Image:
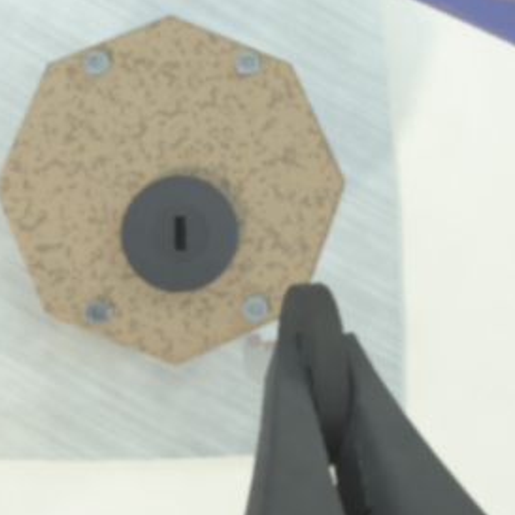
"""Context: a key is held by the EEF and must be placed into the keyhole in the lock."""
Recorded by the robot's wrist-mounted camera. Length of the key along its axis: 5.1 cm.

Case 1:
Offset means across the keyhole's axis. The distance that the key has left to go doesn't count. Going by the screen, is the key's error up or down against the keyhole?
The error is down on the screen.
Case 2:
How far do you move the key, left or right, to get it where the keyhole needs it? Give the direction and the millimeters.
4.2 mm left
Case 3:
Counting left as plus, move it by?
4.2 mm
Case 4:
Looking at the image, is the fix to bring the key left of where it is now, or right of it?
The fix is to bring it left.
